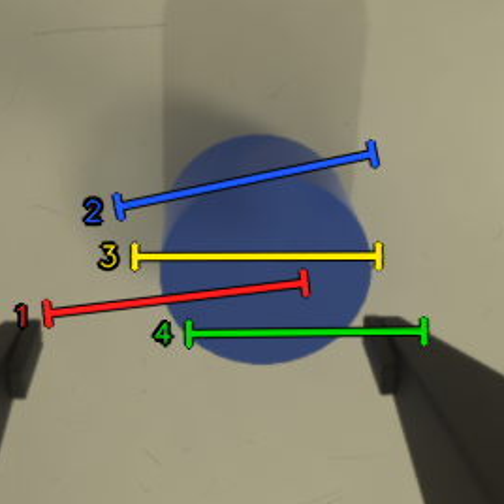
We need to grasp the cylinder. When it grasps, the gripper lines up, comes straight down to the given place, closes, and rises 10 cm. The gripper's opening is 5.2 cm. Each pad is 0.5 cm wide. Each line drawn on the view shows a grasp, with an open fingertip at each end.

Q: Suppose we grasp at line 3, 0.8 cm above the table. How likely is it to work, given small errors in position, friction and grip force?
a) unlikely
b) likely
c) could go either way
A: b
